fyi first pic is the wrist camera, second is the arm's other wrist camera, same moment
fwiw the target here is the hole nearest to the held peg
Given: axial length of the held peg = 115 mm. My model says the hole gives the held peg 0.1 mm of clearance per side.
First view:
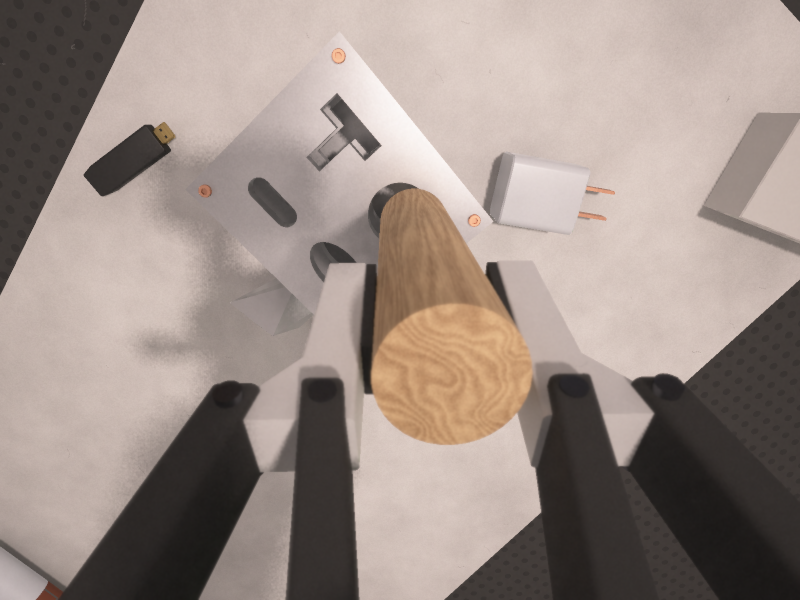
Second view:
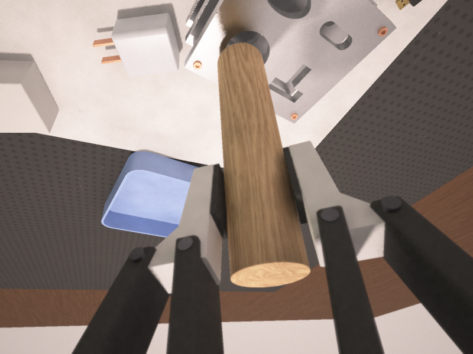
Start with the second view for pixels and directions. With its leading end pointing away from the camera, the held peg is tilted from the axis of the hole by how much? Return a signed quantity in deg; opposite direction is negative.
-1
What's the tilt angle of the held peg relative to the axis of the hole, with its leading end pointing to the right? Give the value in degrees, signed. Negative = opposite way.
1
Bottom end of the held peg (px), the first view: (413, 222)
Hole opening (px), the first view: (400, 215)
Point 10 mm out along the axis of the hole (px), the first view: (400, 220)
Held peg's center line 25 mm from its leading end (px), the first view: (417, 238)
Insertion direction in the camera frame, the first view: [-0.01, -0.37, 0.93]
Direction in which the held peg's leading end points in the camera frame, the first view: [-0.03, -0.36, 0.93]
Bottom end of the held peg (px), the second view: (240, 64)
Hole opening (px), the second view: (247, 53)
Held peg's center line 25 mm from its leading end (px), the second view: (244, 93)
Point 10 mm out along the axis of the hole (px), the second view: (249, 63)
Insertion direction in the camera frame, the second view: [-0.09, -0.80, 0.59]
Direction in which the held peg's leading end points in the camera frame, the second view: [-0.07, -0.81, 0.58]
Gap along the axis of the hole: 10 mm
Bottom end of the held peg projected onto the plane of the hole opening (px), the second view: (238, 54)
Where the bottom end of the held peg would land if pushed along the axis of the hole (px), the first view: (413, 216)
